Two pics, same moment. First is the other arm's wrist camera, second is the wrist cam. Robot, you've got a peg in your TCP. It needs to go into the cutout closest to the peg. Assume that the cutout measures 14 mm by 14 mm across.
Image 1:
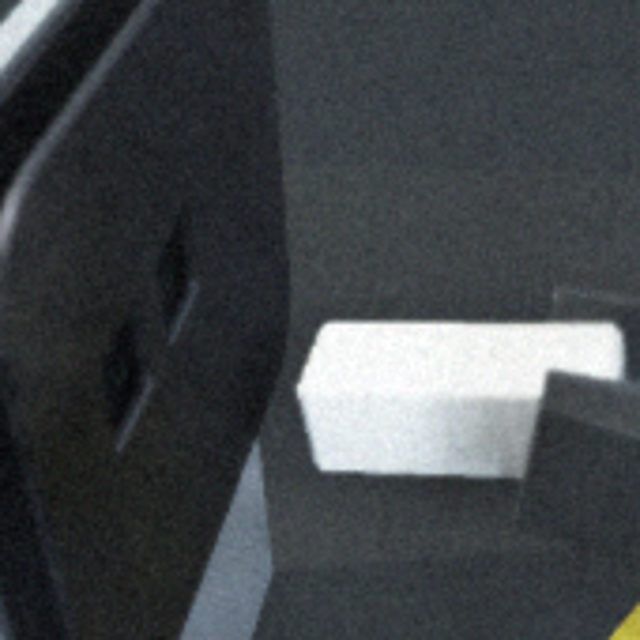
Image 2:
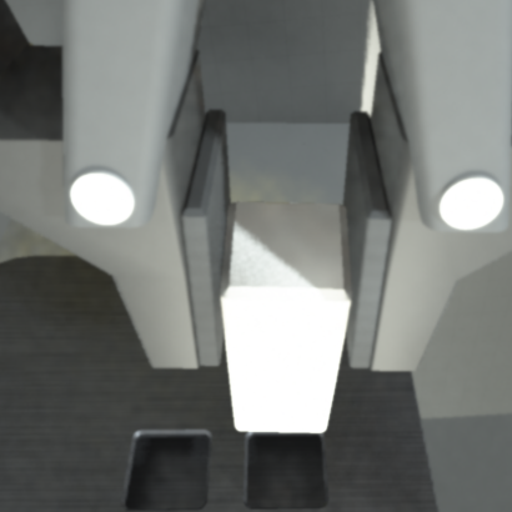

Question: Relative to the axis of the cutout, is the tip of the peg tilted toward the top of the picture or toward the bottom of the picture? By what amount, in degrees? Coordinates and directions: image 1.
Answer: Down, 5°
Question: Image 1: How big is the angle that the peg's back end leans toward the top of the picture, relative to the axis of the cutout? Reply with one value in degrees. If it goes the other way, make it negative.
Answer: 5
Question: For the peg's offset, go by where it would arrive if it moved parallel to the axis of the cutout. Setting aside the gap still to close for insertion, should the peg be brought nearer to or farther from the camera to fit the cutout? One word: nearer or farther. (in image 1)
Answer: nearer
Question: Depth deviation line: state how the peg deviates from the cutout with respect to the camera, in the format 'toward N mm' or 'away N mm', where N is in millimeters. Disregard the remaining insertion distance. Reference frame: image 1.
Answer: away 1 mm
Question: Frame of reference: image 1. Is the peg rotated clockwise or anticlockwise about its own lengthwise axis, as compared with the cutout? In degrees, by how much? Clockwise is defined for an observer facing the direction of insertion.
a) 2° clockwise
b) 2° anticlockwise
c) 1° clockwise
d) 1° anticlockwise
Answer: a
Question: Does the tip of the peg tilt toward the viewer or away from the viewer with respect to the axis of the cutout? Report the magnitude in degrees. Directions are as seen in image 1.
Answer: Away, 5°
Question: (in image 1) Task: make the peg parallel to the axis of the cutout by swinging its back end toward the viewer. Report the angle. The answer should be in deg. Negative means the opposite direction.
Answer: -5
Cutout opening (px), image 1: (128,374)
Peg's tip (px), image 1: (317,396)
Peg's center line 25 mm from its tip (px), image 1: (518,400)
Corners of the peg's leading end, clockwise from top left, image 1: (320,331), (335,402), (314,462), (298,389)
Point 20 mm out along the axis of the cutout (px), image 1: (282,392)
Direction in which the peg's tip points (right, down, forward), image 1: [-0.97, -0.02, 0.25]
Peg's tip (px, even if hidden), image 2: (281,391)
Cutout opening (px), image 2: (285,467)
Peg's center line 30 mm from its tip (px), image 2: (285,280)
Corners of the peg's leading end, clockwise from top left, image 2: (246,356), (317,358), (319,428), (241,426)
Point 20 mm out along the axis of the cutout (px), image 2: (287,410)
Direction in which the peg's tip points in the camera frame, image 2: [-0.02, 0.62, 0.78]
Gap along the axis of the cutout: 24 mm
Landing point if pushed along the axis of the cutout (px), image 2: (279,462)
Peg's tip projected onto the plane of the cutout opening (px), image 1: (132,374)
